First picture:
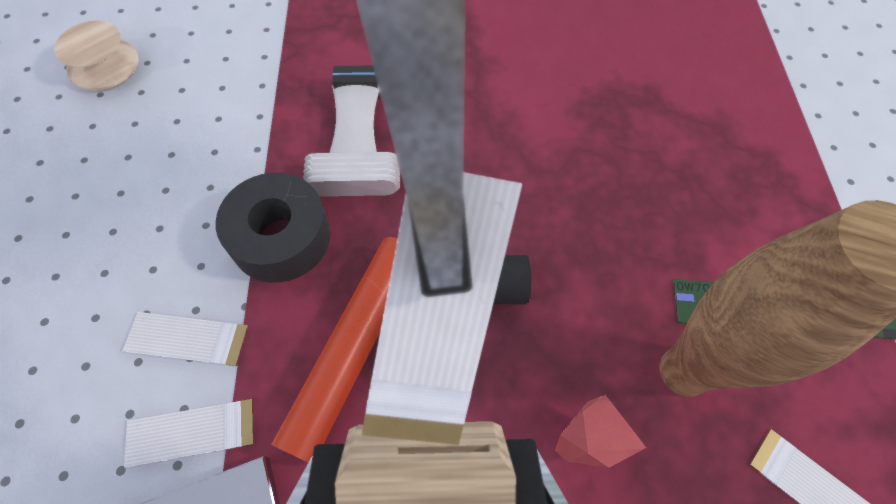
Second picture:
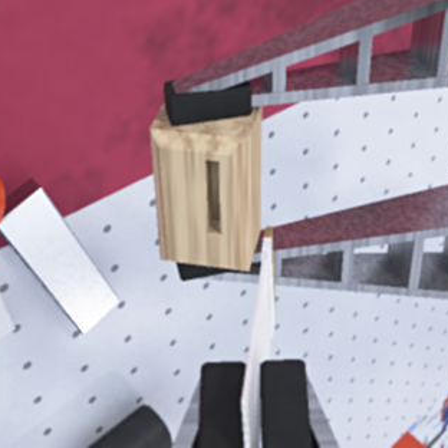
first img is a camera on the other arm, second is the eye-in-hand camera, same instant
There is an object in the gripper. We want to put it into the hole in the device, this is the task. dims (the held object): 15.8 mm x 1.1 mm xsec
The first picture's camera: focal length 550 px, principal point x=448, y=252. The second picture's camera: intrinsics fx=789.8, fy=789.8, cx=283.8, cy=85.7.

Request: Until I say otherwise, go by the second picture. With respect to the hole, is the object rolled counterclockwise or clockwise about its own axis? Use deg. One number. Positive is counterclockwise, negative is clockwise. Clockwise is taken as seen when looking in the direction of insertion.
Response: 5
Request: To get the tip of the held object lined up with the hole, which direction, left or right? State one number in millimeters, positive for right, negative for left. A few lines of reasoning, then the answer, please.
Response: Tip at x=270, y=265, hole at x=213, y=199
Gap along the axis ≈ 9.6 mm
Pushed straight in, it lands at x=279, y=230
Its miss has a component of 73.0 px right
Scale that way ≈ 5.32 px/mm
Offset = 73.0 / 5.32 = 13.7 mm
Answer: -13.7
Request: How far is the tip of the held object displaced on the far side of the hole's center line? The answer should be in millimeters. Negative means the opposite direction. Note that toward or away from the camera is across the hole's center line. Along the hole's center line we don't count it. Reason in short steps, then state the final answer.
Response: The second picture: tip at x=270, y=265, hole at x=213, y=199
The first picture: tip at x=410, y=438, hole at x=443, y=448
Let g be the gap along the axis, d the offset away from the second picture's camera, and s the offset to the right in the second picture
s ≈ 13.7 mm
In the second picture it looks 7.4 mm out along the axis: 0.65 g + 0.75 d - 0.05 s = 7.4
In the first picture it looks -5.3 mm across the axis (right is positive): -0.98 d - 0.2 s = -5.3
Solving: g = 9.4 mm, d = 2.6 mm
Answer: 2.6
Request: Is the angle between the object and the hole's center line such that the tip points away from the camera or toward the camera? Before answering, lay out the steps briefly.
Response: If it were straight, the object would be seen about 44° from end-on
It's seen about 32° from end-on
Its tail end leans 44 - 32 = 12° toward the camera, so its tip points away from the camera
Answer: Away
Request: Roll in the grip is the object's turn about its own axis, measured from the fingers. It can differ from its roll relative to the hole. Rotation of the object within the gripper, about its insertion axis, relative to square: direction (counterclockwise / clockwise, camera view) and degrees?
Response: counterclockwise, 2°
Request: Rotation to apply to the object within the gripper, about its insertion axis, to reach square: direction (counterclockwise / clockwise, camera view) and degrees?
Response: clockwise, 2°
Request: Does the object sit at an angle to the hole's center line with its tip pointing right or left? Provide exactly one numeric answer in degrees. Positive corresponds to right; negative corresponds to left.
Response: -3
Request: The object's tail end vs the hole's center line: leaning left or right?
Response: Right
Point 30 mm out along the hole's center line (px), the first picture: x=442, y=294
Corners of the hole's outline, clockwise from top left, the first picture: x=397, y=446, x=488, y=443, x=489, y=450, x=397, y=453
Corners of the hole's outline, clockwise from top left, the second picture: x=205, y=160, x=218, y=162, x=220, y=235, x=207, y=233
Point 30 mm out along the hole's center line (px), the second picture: x=167, y=319
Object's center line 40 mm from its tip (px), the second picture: x=250, y=431
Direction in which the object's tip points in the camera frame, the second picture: [0.05, -0.32, 0.94]
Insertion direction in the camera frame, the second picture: [0.16, -0.50, 0.85]
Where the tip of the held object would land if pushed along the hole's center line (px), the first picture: x=411, y=491
